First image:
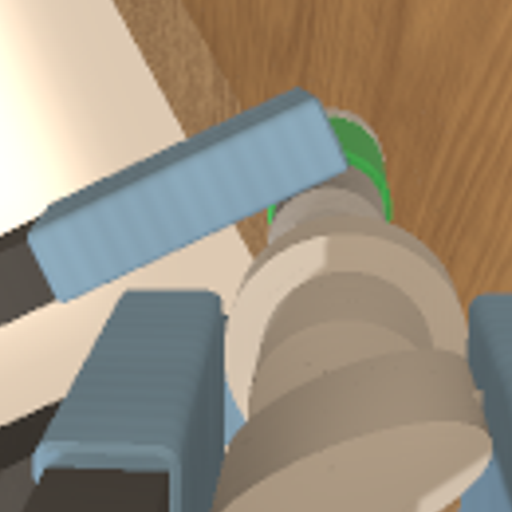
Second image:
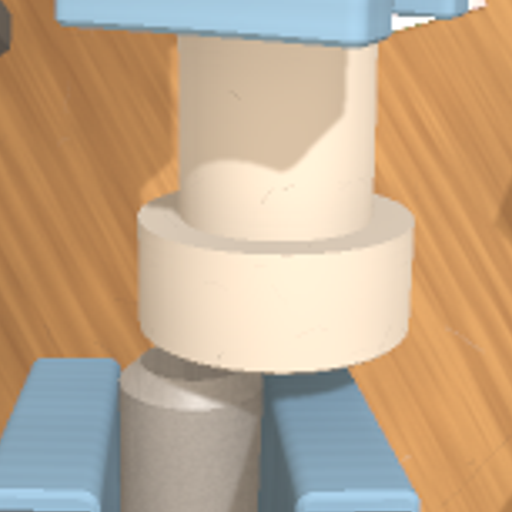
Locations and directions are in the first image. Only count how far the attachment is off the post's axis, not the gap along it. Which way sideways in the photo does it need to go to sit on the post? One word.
left
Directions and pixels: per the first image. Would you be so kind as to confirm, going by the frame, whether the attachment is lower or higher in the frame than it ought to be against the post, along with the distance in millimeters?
Lower, 7 mm
